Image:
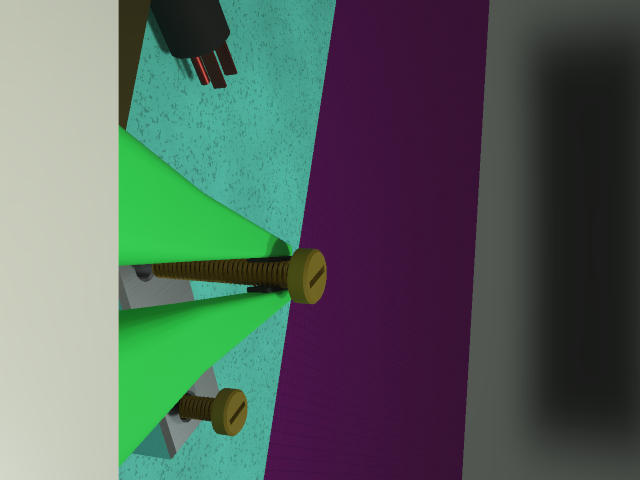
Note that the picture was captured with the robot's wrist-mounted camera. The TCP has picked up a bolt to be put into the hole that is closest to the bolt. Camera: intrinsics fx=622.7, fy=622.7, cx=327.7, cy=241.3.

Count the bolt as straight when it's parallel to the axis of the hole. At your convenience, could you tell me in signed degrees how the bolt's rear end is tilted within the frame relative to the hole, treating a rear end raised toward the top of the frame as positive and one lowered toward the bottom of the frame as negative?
-3°
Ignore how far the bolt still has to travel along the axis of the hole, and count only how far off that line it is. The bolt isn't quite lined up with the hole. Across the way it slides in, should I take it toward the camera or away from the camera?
away
